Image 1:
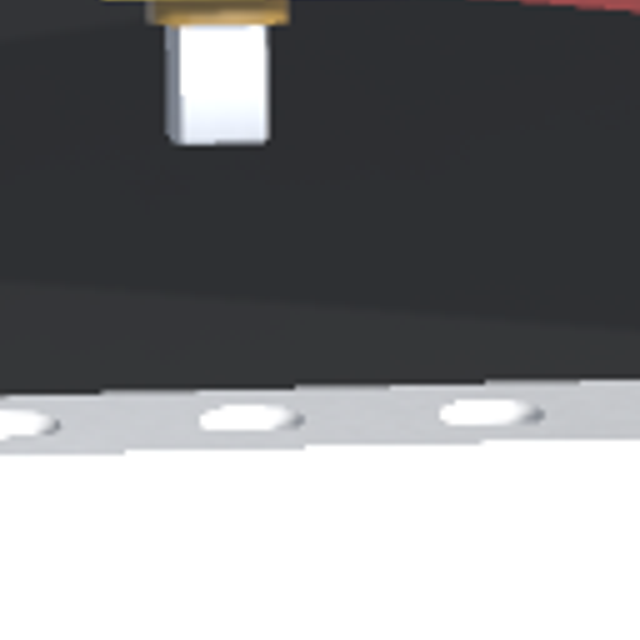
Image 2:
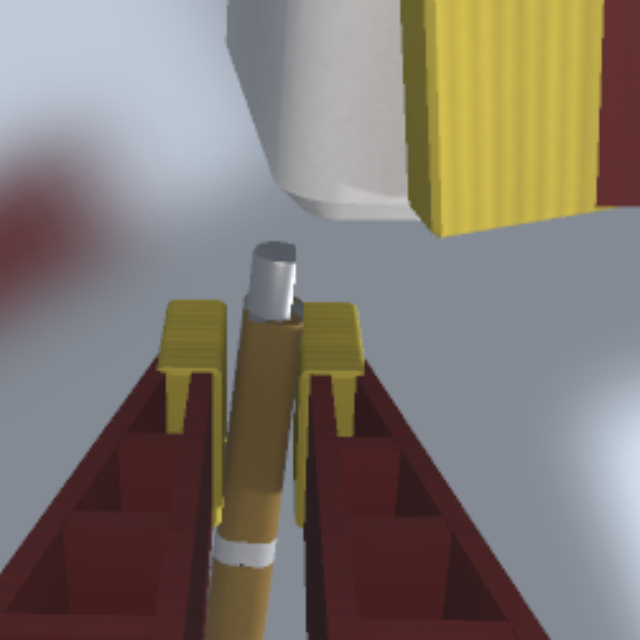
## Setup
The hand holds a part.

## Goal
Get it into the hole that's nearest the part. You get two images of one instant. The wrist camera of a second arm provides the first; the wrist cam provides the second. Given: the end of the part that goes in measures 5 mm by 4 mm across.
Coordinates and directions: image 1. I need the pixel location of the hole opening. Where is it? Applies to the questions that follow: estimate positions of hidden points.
(251, 420)

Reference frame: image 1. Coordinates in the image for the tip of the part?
(219, 140)

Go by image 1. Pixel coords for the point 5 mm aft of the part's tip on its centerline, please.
(217, 38)

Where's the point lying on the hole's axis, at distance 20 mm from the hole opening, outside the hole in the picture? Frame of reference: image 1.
(245, 17)

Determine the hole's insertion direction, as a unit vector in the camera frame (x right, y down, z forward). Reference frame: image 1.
[0.01, 0.95, 0.31]

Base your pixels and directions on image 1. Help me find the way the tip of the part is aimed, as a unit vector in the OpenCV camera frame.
[0.01, 0.96, 0.26]

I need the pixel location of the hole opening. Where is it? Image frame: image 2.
(329, 114)

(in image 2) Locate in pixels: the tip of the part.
(280, 252)

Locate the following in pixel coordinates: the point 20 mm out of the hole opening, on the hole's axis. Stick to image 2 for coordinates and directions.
(312, 319)

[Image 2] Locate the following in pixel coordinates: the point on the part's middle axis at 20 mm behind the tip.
(257, 435)

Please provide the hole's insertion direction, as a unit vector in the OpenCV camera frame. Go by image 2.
[0.06, -0.88, -0.46]

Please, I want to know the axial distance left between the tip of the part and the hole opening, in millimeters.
14

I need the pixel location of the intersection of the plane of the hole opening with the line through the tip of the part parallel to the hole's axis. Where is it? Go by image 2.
(290, 108)

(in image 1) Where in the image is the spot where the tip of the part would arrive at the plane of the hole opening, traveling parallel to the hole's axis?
(224, 403)

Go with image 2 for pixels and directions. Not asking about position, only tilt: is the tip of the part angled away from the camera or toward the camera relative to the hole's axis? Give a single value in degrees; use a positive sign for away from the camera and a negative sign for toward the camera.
0.5

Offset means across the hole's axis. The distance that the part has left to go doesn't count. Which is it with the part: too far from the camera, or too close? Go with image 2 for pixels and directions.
Too far from the camera, 1 mm.

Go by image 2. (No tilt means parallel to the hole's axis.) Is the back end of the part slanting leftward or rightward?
It slants leftward.

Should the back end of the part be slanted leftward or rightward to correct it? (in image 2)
It should be slanted rightward.

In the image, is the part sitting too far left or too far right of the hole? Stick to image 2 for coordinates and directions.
Left

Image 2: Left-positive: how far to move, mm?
-3 mm

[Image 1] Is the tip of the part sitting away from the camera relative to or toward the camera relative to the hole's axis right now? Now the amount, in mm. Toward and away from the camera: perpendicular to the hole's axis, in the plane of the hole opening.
3 mm away

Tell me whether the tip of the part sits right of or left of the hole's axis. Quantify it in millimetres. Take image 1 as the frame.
1 mm left

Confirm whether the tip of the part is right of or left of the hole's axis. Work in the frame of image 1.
Left
